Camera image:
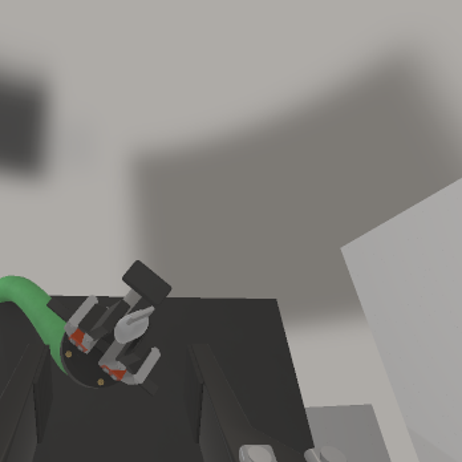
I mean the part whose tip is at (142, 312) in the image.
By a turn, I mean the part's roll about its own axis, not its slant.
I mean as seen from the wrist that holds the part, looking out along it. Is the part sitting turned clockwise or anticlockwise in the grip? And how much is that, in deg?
Anticlockwise, 28°
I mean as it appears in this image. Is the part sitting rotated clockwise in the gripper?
Yes
